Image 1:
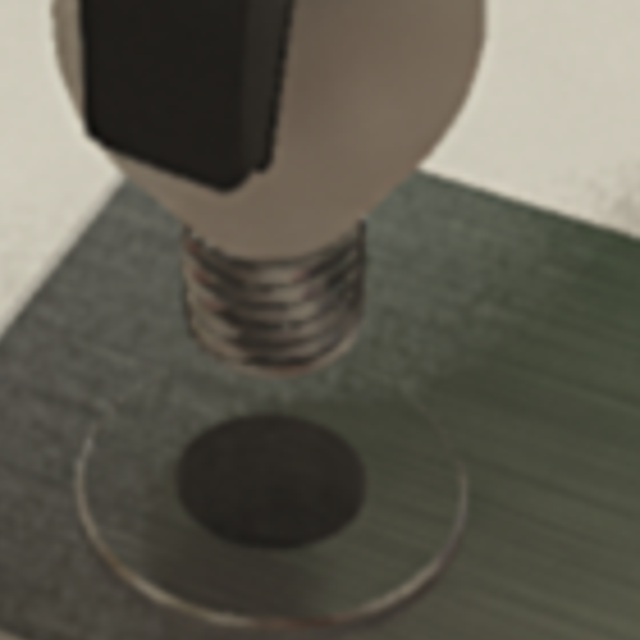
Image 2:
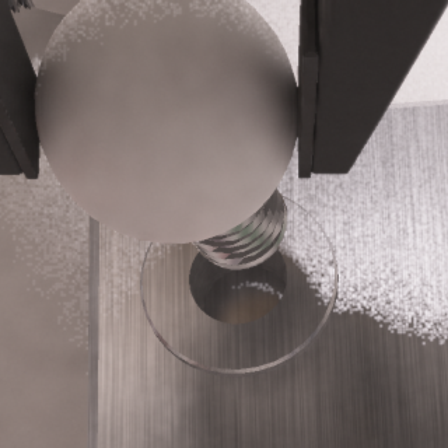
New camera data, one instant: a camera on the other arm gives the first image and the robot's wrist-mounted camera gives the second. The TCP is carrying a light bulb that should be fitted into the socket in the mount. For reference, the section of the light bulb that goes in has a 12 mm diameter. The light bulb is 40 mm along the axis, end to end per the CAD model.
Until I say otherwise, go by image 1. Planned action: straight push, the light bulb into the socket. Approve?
Not yet. Tilt the light bulb's tail end 2.6° right and 7.2° away from the camera, pivoting on its bottom. Shift the light bulb 2.4 mm towards the camera. Then guide it straight in.
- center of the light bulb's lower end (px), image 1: (274, 313)
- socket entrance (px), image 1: (270, 480)
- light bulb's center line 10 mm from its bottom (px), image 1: (272, 209)
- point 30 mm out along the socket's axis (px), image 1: (288, 130)
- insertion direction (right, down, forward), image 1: [0.03, 0.73, 0.68]
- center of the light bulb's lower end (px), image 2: (241, 225)
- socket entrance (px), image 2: (237, 277)
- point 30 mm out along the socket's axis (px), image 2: (200, 167)
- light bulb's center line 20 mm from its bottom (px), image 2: (190, 145)
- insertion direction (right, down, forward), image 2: [0.07, 0.26, 0.96]
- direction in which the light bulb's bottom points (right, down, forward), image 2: [0.20, 0.24, 0.95]
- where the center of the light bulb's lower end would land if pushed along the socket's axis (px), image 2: (253, 267)
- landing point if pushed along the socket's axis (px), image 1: (267, 454)
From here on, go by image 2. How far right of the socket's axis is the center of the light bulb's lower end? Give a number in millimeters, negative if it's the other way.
2.4
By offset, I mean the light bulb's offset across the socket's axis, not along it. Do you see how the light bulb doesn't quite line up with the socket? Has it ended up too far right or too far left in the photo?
It's ended up too far right.
